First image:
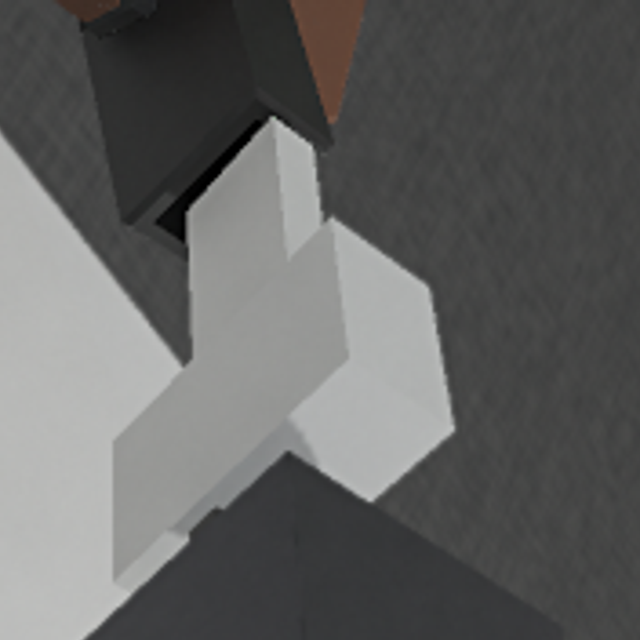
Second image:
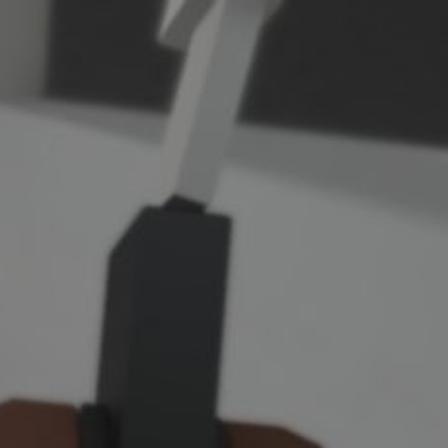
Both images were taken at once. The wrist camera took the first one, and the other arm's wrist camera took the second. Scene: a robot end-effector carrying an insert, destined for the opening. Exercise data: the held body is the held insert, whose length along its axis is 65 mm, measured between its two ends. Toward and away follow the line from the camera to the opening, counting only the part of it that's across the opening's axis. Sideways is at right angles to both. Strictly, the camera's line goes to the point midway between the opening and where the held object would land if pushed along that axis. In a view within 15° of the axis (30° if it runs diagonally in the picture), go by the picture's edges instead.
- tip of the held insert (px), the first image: x=248, y=177
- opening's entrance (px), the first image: x=227, y=188
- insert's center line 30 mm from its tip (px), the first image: x=277, y=541
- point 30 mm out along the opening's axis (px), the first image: x=332, y=594
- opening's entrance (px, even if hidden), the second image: x=166, y=232
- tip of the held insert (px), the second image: x=174, y=215
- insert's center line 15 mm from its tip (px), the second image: x=225, y=28
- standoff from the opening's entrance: 1 mm
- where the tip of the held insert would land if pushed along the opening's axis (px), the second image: x=173, y=225
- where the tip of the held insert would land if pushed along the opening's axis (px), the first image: x=246, y=168
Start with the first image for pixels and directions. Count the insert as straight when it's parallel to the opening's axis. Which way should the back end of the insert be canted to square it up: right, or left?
It should be canted right.
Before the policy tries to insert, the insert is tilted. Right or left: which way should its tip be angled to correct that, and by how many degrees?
Left, 6 degrees
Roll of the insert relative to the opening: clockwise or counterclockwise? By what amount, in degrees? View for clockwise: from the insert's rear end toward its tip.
counterclockwise, 4 degrees
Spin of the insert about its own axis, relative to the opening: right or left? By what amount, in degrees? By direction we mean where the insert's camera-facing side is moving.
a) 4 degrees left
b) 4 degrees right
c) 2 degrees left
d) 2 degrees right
a
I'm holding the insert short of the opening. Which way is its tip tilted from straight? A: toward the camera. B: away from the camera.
B
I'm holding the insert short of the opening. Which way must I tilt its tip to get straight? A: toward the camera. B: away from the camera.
A
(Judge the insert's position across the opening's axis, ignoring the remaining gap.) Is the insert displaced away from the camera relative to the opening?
No
